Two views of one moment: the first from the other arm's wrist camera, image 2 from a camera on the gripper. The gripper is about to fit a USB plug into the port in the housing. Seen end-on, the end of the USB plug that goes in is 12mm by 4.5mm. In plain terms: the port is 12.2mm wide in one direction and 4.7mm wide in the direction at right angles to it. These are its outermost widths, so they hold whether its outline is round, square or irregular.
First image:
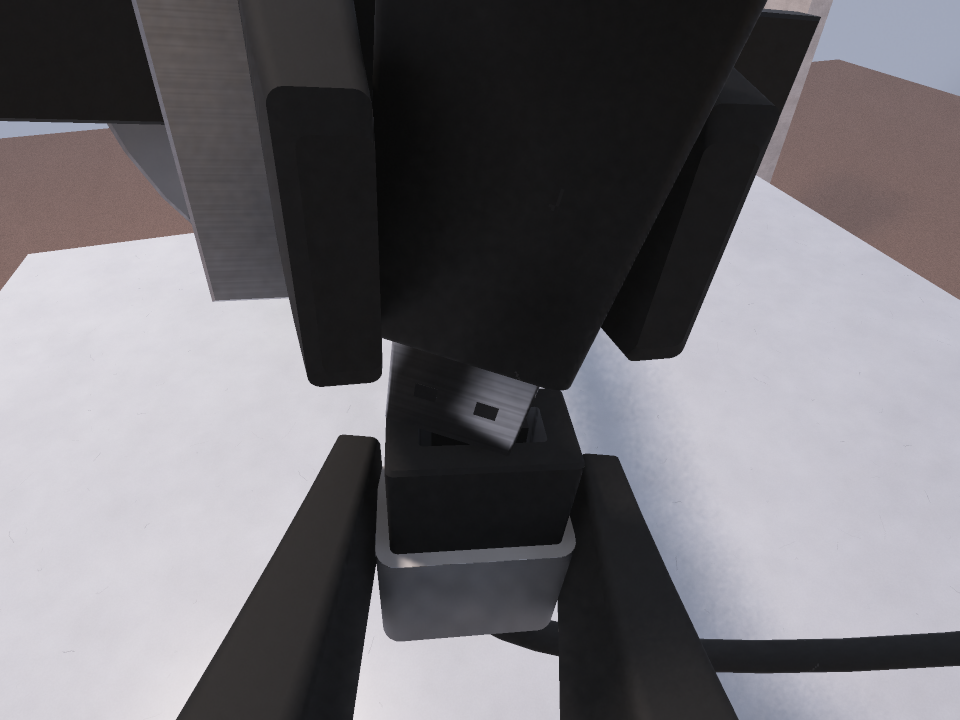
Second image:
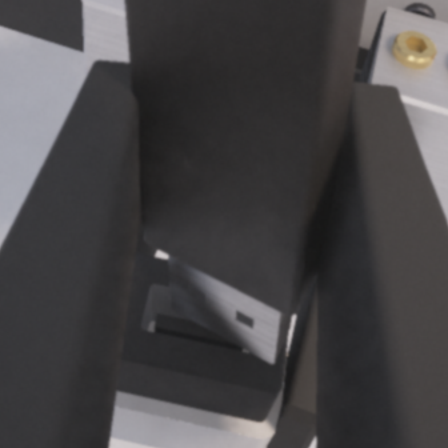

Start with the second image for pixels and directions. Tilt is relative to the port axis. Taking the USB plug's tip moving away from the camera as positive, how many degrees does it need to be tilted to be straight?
10°
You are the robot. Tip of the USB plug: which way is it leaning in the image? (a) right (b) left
a
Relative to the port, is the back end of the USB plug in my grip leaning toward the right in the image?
No
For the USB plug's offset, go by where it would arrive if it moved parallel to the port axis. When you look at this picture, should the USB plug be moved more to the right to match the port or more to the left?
left
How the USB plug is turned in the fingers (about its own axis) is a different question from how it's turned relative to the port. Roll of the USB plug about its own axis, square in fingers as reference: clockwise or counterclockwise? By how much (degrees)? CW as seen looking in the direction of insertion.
clockwise, 25°
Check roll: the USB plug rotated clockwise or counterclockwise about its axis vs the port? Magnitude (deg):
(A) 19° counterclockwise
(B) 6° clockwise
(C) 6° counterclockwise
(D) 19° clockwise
D
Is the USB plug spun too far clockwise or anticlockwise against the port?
clockwise
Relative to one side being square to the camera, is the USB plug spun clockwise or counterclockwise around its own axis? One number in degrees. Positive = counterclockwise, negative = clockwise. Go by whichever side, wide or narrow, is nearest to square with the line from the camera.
-26
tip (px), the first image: (452, 419)
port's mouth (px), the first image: (481, 425)
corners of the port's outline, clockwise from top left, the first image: (417, 410), (538, 406), (548, 441), (418, 446)
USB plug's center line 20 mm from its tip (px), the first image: (496, 250)
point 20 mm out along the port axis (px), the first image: (501, 236)
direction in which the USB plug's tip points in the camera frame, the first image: [-0.18, 0.64, 0.74]
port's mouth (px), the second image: (202, 317)
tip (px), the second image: (230, 317)
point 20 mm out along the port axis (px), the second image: (216, 238)
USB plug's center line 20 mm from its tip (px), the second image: (235, 196)
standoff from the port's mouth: 1 mm
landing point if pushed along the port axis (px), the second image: (229, 321)
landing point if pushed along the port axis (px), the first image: (452, 428)
